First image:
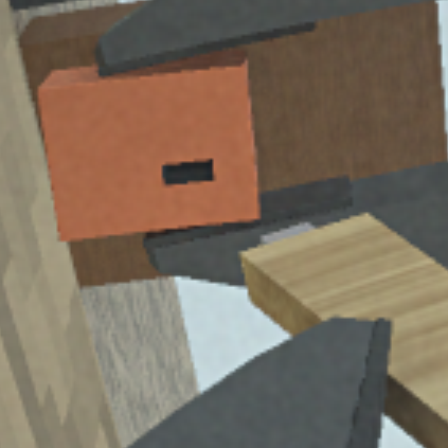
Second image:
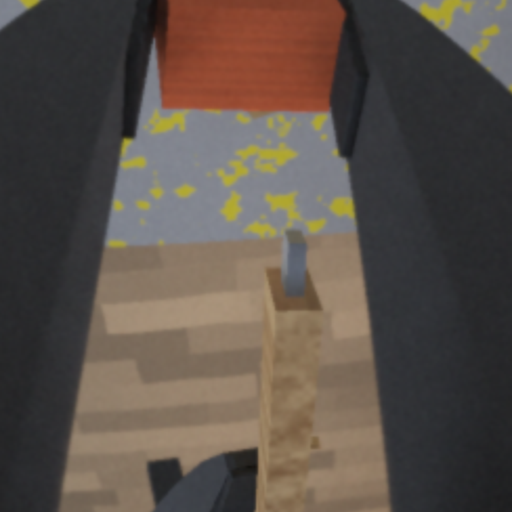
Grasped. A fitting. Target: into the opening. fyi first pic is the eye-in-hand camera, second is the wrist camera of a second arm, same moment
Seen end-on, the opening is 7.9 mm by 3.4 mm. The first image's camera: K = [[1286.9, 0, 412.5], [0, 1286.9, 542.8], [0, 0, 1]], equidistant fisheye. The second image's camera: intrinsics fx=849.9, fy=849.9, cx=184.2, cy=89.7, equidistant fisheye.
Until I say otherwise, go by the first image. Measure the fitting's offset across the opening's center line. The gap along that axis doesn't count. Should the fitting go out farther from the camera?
No

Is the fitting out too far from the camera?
Yes

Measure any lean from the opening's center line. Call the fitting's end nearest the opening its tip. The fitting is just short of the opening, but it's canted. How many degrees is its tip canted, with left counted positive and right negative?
+20.1°

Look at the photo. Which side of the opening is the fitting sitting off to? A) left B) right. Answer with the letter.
B
